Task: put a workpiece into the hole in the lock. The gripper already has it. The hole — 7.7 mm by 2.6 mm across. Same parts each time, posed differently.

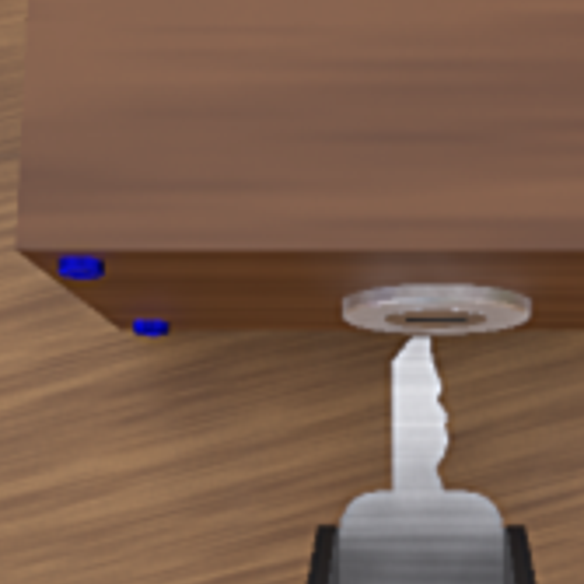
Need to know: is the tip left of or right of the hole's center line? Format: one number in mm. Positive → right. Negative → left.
-2
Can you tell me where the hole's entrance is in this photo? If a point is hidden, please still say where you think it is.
[436, 319]
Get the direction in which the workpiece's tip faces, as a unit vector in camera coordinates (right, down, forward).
[0.00, -0.99, 0.16]

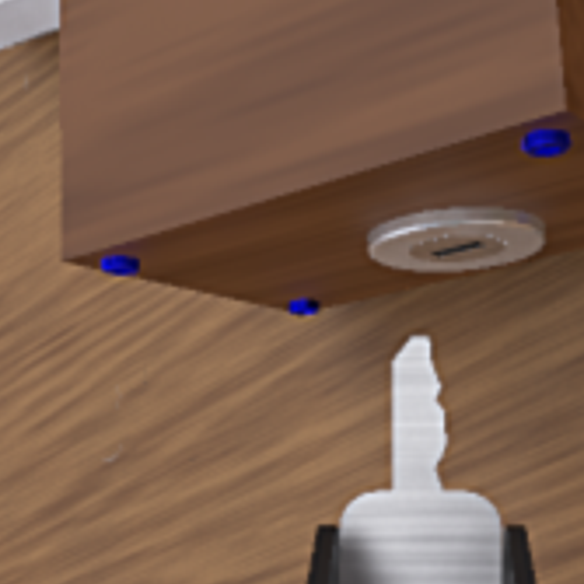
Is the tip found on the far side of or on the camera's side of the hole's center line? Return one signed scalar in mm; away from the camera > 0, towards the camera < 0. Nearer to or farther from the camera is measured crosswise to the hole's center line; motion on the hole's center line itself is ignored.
-7
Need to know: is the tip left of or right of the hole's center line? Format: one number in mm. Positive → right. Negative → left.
-5
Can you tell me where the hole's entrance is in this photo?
[457, 249]
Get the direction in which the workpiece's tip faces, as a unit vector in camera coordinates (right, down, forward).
[0.00, -0.99, 0.16]
